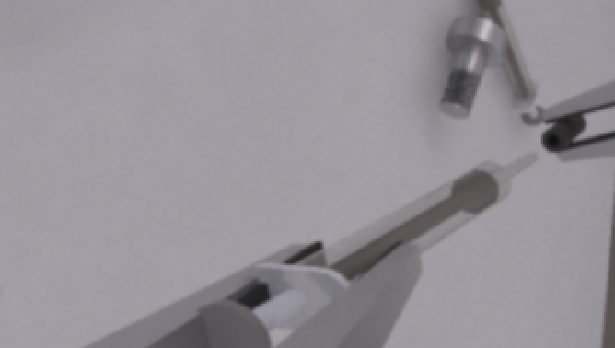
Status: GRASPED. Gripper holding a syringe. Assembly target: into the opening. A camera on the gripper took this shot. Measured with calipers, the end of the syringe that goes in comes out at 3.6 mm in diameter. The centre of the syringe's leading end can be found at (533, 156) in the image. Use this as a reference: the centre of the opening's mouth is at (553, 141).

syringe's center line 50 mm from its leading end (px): (440, 212)
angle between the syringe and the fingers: 12 degrees
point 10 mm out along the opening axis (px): (543, 149)
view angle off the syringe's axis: 28 degrees
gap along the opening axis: 16 mm
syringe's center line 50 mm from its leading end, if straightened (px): (463, 213)
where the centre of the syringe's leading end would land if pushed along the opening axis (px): (550, 142)

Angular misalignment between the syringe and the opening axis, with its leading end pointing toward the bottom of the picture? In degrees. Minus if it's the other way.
0

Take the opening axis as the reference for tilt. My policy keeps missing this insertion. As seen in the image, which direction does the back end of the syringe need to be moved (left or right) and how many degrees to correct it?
Right, 6 degrees

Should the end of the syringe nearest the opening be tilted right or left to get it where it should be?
left
